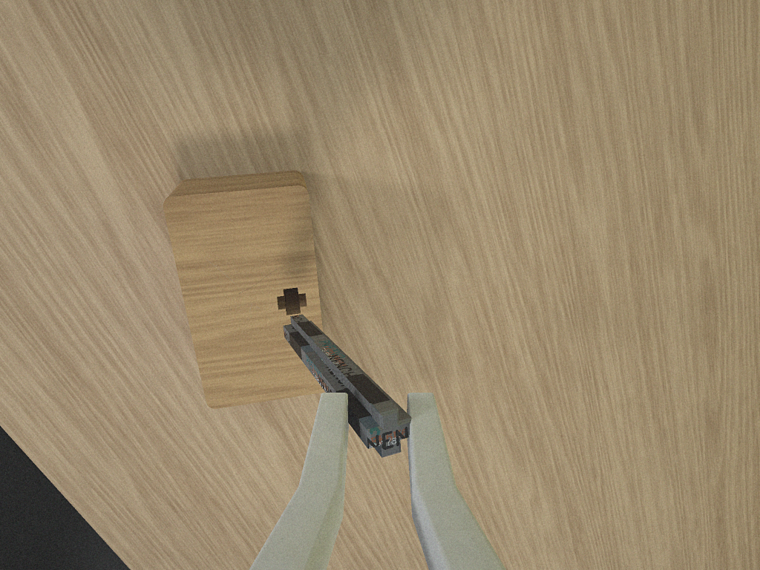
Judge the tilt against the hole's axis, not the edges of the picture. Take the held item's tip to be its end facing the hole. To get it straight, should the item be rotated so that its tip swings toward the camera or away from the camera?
Toward the camera
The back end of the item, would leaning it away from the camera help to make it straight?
Yes
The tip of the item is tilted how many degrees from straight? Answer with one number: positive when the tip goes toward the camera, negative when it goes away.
-10.3°
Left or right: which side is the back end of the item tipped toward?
Right
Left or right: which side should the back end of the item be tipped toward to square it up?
Left
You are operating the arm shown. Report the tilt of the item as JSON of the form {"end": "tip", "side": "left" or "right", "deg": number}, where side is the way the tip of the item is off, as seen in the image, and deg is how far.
{"end": "tip", "side": "left", "deg": 11.5}
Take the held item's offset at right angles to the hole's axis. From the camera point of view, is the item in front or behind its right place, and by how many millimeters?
In front, 1 mm
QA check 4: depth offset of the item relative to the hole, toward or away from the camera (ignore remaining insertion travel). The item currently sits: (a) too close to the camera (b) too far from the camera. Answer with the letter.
a
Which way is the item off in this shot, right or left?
It's off to the right.
